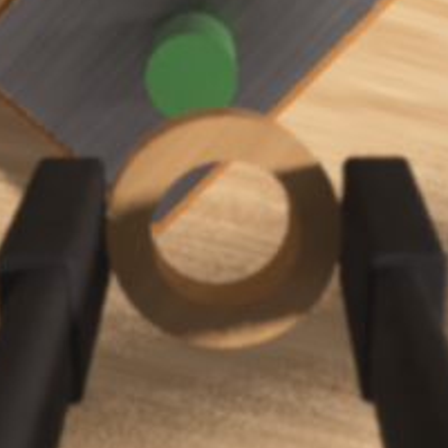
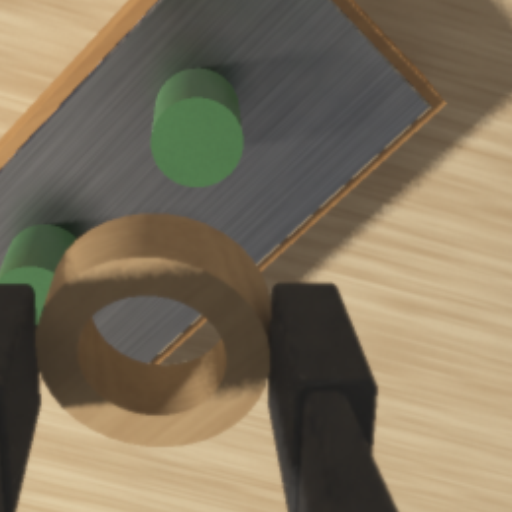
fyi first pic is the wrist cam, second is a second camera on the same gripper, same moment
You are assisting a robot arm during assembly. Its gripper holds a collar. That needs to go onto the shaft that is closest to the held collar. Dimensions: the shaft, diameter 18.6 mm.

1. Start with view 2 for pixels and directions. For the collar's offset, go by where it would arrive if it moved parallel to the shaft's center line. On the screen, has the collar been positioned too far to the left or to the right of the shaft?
It has been positioned too far to the left.

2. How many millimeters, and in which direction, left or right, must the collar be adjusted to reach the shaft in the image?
5 mm, right

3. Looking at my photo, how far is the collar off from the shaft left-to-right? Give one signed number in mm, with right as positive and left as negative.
-5 mm

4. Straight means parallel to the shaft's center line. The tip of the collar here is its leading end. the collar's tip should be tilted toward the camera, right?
no

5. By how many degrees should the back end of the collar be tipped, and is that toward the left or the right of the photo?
3.5°, toward the right.
